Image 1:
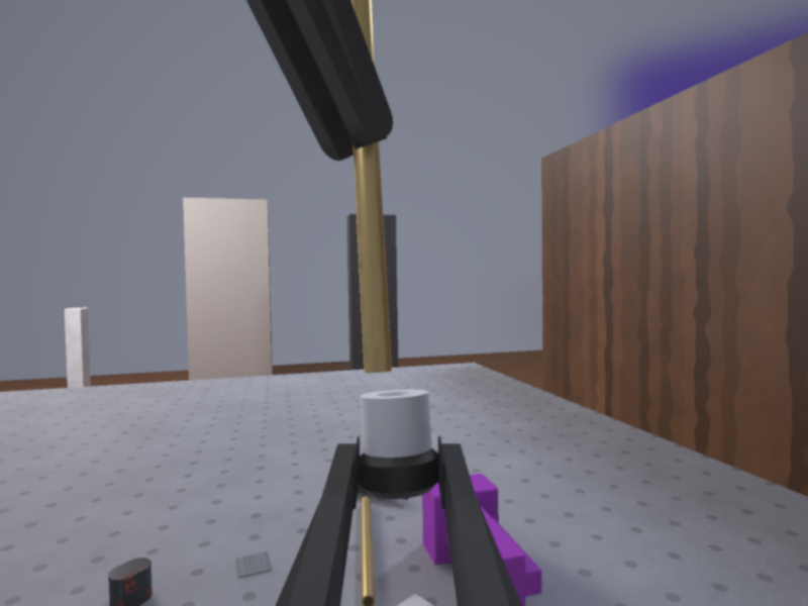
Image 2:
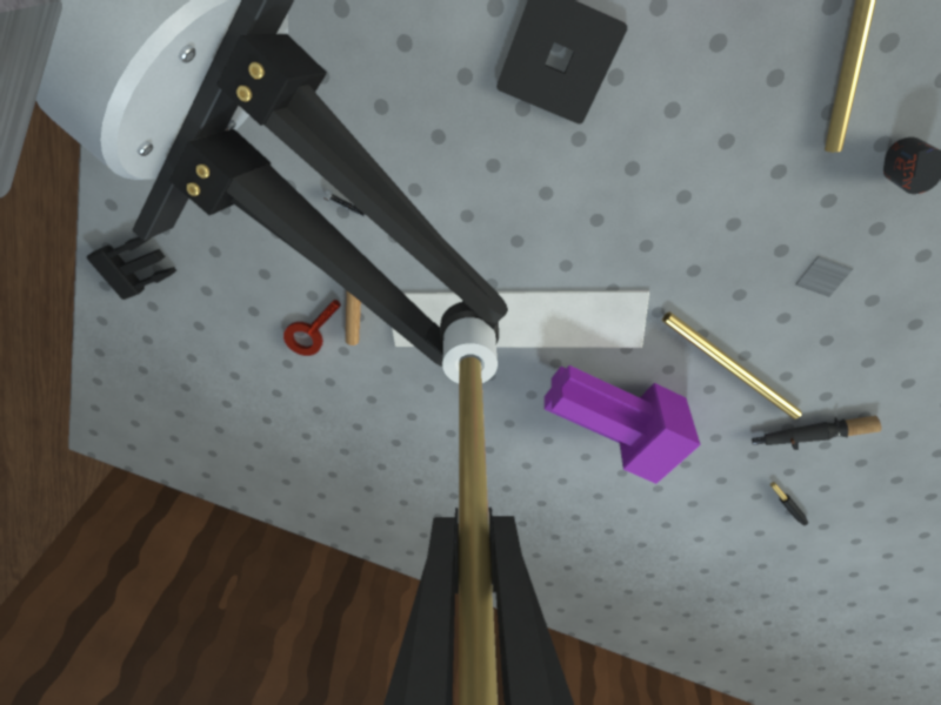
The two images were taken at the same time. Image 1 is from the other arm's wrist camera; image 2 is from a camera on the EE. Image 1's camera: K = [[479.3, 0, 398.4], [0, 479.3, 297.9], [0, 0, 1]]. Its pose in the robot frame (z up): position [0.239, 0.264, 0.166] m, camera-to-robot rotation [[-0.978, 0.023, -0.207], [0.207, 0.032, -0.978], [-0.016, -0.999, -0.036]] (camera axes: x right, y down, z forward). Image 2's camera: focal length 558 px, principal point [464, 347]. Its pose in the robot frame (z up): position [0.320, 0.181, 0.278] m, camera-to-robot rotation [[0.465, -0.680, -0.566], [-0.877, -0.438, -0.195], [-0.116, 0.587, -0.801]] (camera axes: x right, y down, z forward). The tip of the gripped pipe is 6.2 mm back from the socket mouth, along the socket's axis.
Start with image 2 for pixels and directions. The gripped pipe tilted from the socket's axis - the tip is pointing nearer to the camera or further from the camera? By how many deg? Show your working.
If it were straight, the gripped pipe would be seen about 41° from end-on
It's seen about 41° from end-on
Its rear end leans 41 - 41 = 0°
Answer: 0°

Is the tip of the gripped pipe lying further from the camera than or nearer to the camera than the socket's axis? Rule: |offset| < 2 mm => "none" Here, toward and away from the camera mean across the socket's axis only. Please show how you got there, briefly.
Image 2: tip at [470, 365], socket at [470, 365]
Image 1: tip at [378, 371], socket at [394, 393]
Let g be the gap along the axis, d the offset away from image 2's camera, and s the offset to the right in image 2
s ≈ 0.0 mm
In image 2 it looks 0.2 mm out along the axis: 0.65 g + 0.76 d = 0.2
In image 1 it looks 5.8 mm out along the axis: 0.99 g + 0.07 d + 0.09 s = 5.8
Solving: g = 6.2 mm, d = -5.1 mm
Answer: Nearer
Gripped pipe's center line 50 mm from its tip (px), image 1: [368, 181]
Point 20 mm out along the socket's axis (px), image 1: [389, 317]
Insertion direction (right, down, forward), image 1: [0.06, 0.99, -0.08]
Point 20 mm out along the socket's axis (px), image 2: [470, 408]
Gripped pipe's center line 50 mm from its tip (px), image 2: [473, 501]
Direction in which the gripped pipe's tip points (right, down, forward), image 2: [-0.01, -0.63, 0.78]
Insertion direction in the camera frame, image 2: [0.00, -0.62, 0.78]
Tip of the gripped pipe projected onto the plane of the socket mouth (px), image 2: [469, 353]
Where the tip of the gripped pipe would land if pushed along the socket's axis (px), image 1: [379, 396]
